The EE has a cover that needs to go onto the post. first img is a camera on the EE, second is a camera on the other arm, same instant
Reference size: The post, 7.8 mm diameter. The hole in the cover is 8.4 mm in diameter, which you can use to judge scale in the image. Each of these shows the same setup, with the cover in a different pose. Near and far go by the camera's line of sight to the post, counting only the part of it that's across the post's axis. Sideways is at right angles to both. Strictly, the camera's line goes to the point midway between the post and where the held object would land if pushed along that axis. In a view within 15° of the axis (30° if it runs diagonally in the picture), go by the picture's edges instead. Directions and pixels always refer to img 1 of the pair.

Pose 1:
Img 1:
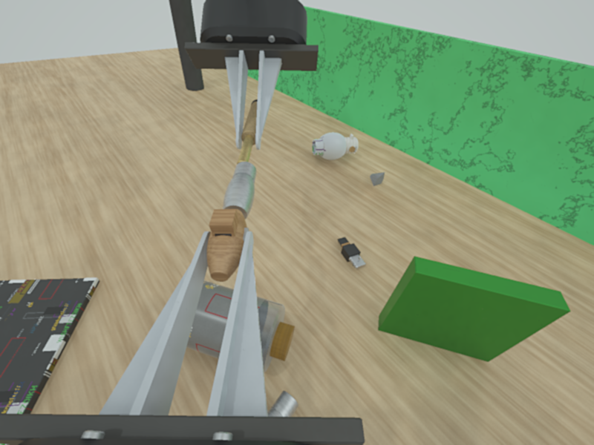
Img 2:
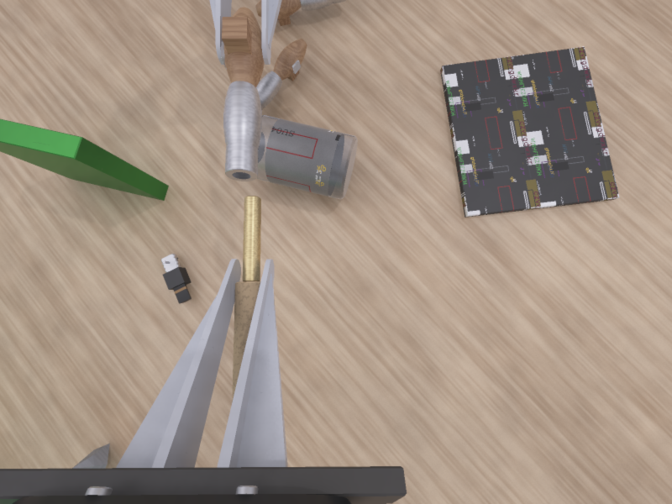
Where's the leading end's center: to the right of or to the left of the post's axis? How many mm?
3.5 mm right
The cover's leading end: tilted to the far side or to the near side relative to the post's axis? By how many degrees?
0.0°
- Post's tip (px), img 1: (242, 165)

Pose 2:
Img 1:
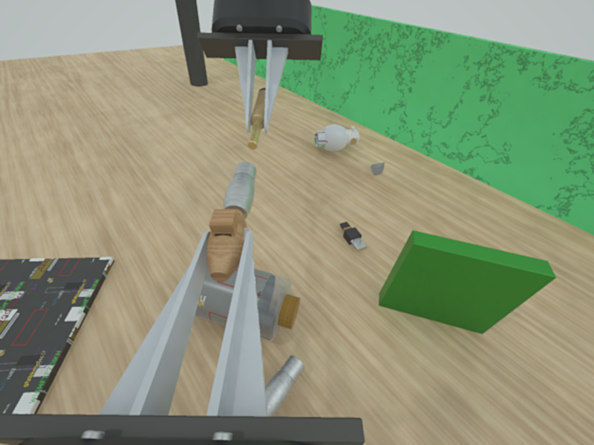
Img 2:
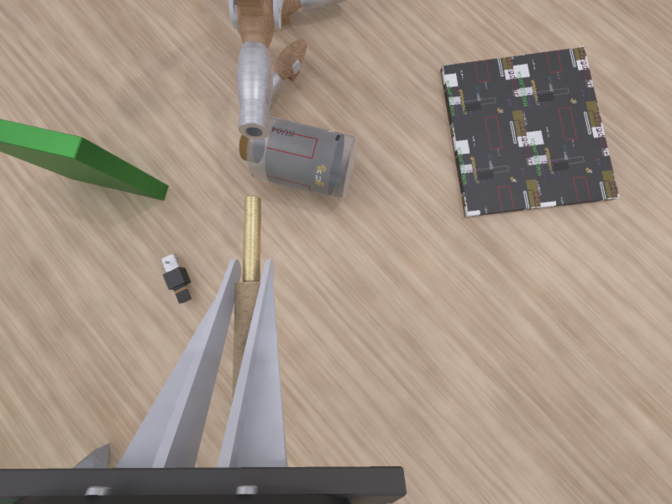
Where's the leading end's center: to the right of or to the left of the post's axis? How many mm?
0.0 mm
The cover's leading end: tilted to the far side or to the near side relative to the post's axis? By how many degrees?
0.0°
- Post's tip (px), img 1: (252, 145)

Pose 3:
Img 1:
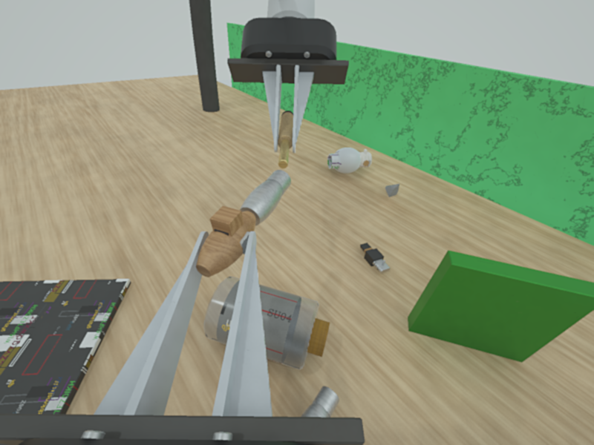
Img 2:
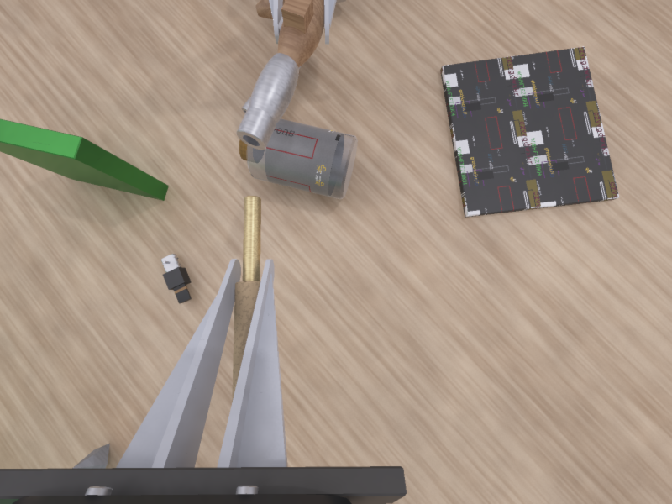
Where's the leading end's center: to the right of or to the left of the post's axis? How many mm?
0.1 mm right
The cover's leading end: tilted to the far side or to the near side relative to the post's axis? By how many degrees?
3.8° to the near side
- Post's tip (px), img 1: (283, 164)

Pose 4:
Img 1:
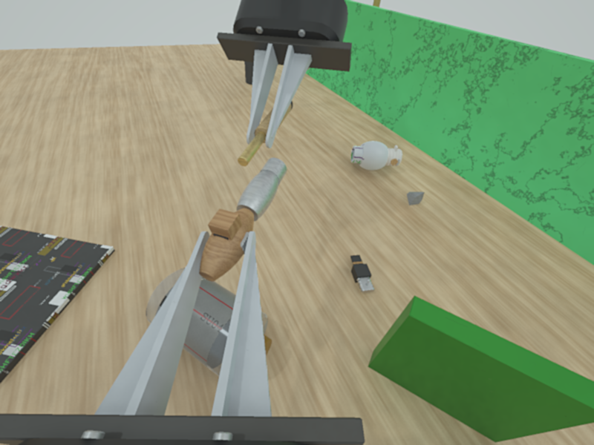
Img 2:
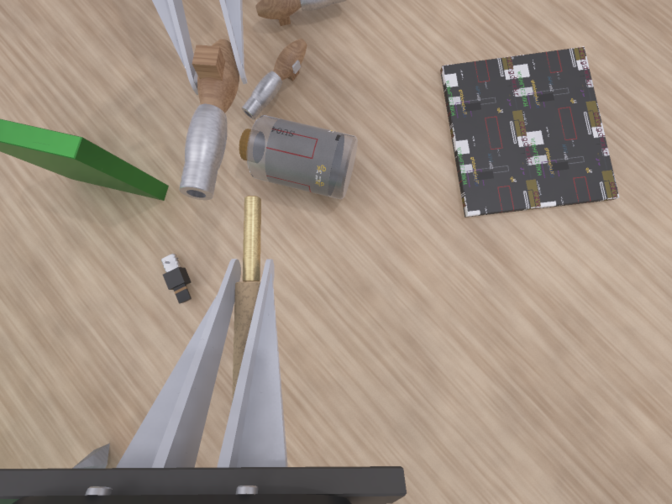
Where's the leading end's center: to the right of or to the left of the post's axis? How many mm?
20.6 mm right
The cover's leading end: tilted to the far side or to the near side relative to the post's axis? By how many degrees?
7.7° to the near side
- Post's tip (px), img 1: (242, 162)

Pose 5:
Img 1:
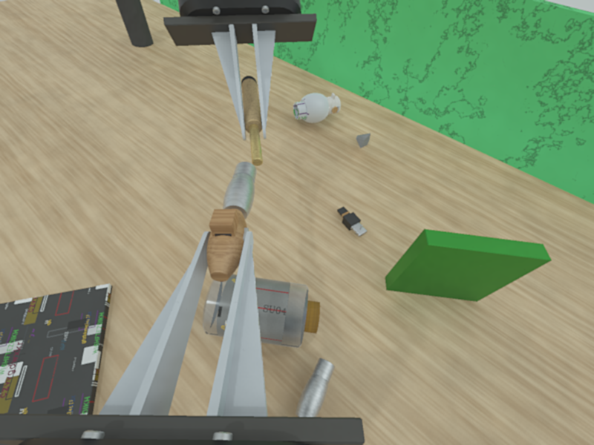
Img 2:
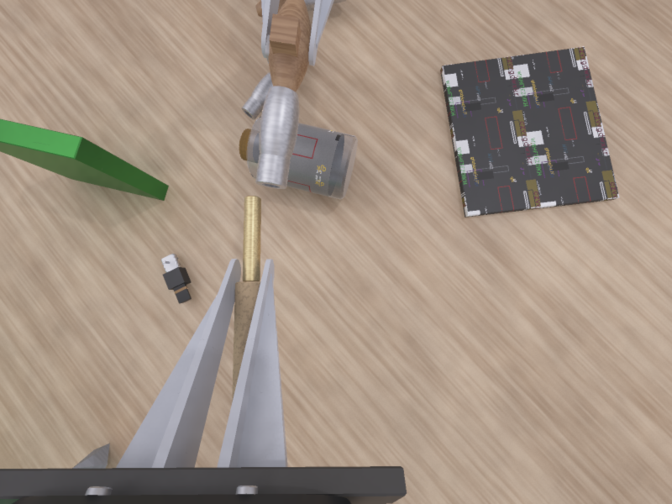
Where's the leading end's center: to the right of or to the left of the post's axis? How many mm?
8.3 mm left
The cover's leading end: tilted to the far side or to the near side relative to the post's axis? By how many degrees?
10.0° to the far side
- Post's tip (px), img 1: (257, 162)
